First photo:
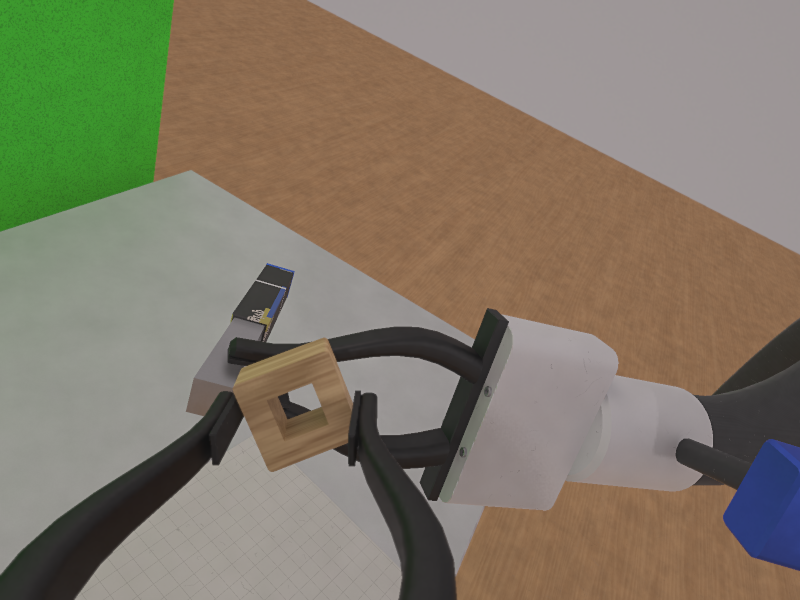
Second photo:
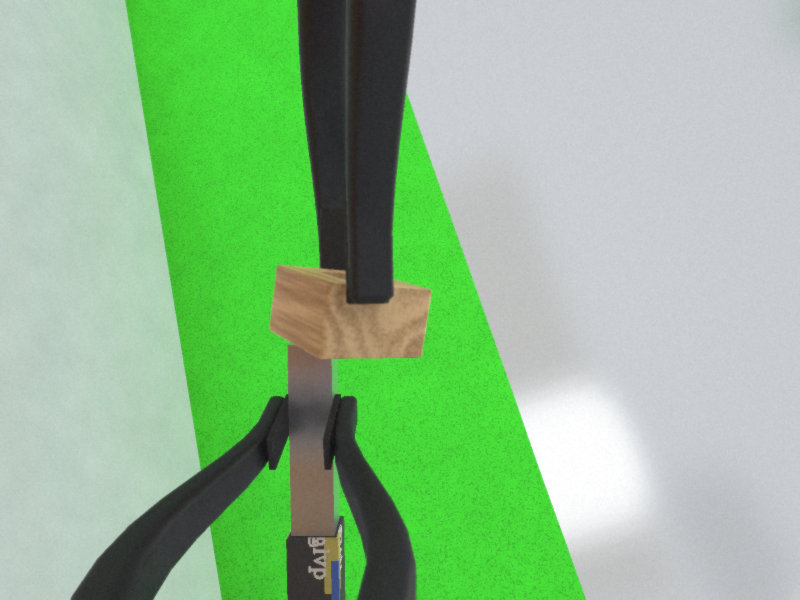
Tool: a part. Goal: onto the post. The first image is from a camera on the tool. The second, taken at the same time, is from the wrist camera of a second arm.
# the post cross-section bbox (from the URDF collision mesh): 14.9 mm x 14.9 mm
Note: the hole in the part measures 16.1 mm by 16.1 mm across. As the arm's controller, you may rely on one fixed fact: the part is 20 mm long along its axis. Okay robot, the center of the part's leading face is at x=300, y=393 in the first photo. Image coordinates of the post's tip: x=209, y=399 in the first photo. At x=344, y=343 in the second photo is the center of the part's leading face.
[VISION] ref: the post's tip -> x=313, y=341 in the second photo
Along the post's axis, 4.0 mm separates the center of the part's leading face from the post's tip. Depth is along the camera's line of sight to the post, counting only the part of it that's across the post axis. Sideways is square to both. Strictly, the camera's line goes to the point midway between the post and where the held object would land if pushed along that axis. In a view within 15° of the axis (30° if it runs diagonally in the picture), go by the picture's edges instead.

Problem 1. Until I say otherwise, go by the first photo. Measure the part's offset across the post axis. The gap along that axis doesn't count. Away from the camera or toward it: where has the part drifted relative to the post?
Toward it
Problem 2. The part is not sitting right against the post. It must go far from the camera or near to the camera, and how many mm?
Far from the camera, by 18.1 mm.
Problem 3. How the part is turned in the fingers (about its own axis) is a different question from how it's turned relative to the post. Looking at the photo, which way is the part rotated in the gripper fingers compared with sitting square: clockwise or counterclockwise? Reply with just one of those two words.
counterclockwise
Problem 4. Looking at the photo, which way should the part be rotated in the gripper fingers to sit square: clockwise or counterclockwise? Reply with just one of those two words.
clockwise
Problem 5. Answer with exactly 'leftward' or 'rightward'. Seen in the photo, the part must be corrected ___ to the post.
leftward
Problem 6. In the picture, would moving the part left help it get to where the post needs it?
Yes
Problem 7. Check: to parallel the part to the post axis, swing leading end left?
no
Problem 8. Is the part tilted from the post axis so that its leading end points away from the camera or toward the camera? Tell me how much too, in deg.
9° away
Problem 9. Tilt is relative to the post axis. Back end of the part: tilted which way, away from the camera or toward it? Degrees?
Toward the camera, 9°
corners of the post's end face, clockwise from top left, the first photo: x=193, y=377, x=233, y=388, x=224, y=421, x=185, y=411
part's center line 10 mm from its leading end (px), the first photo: x=299, y=402
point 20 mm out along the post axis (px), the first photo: x=193, y=427
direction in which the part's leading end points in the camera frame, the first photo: [-0.15, -0.18, 0.97]
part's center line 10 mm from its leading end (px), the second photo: x=348, y=310
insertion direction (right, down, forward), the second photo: [0.01, 1.00, 0.07]
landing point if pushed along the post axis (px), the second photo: x=344, y=356
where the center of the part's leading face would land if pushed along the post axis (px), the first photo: x=301, y=388
